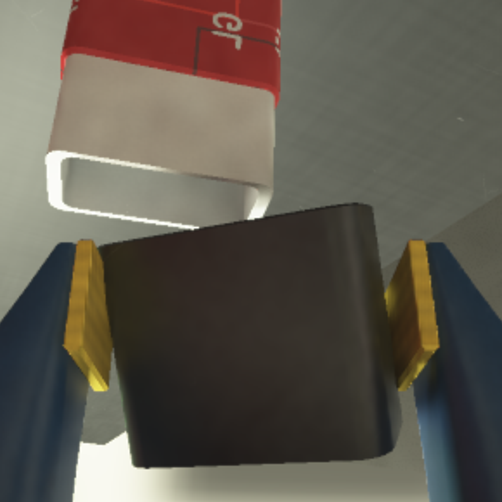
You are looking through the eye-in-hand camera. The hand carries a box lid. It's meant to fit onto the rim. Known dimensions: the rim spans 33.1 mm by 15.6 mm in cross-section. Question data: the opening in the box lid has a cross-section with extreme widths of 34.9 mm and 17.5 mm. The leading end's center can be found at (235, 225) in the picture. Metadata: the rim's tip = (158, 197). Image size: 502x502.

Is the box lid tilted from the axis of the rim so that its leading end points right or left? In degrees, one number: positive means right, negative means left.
-13
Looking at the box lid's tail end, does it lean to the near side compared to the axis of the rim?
No
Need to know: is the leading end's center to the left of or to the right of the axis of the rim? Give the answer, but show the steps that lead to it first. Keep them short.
Leading end at (235, 225), rim at (158, 197)
Gap along the axis ≈ 7.7 mm
Pushed straight on, it lands at (237, 180)
Its miss has a component of 76.8 px right
Scale that way ≈ 6.72 px/mm
Offset = 76.8 / 6.72 = 11.4 mm
Answer: Right
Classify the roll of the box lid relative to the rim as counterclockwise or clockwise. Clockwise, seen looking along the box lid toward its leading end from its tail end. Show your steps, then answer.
Across its leading end, its midline runs from (120, 245) to (366, 203)
Matched to the rim, that would run from (102, 244) to (355, 209)
So it's rolled about 34° counterclockwise
Answer: Counterclockwise
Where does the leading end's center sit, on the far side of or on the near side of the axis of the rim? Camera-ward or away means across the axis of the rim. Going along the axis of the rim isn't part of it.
Near side
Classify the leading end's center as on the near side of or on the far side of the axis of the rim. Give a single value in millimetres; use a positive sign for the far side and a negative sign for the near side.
-6.3
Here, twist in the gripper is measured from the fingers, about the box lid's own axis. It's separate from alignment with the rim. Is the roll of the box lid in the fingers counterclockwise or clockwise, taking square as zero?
Counterclockwise
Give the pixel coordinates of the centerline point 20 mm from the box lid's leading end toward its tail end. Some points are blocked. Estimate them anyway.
(256, 365)
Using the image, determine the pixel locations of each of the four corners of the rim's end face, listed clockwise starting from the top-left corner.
(45, 148), (276, 186), (251, 237), (49, 207)
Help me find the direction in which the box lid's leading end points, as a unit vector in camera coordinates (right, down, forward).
[-0.15, -0.99, -0.05]
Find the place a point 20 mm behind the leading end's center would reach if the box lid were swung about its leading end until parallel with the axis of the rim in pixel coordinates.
(229, 360)
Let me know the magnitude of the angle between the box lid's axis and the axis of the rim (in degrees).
30
